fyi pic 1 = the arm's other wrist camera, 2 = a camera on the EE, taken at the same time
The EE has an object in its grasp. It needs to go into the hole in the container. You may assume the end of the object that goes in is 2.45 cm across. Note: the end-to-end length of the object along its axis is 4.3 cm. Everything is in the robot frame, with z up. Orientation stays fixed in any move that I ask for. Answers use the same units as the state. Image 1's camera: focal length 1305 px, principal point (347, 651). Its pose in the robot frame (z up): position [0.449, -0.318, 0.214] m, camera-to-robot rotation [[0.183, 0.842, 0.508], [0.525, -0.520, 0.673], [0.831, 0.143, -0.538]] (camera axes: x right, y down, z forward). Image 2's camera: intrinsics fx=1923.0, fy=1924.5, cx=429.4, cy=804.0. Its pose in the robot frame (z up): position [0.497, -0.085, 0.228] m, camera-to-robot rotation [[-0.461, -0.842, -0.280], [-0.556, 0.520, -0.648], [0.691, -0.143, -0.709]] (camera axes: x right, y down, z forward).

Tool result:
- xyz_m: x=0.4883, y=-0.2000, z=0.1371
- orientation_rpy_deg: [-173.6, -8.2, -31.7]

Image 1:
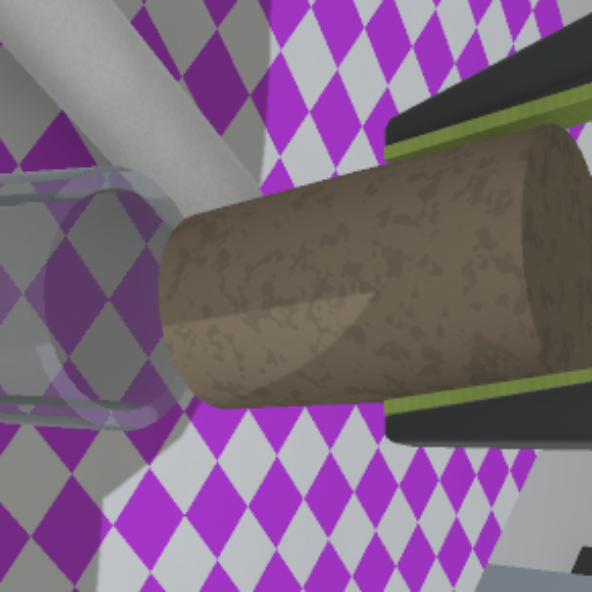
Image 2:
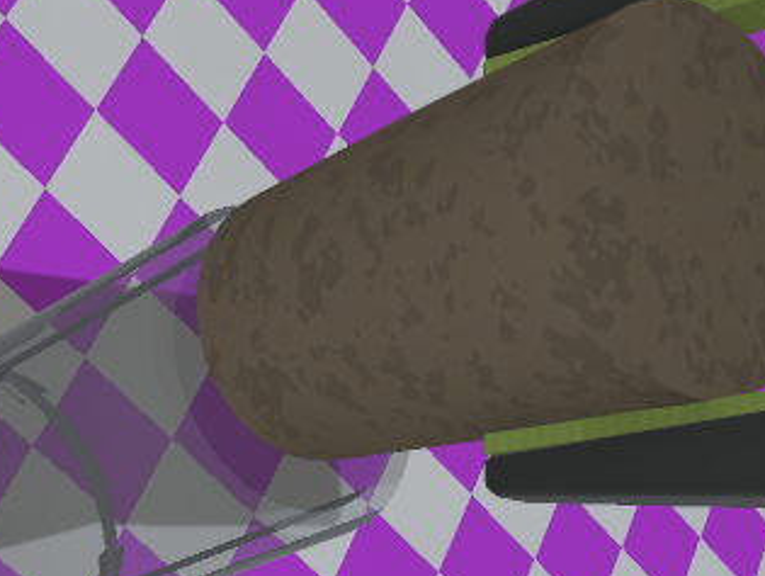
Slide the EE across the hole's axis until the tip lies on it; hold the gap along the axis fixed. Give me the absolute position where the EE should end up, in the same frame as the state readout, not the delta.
x=0.4853, y=-0.2047, z=0.1371

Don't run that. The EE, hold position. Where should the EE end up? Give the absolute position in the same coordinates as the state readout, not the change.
x=0.4883, y=-0.2000, z=0.1371
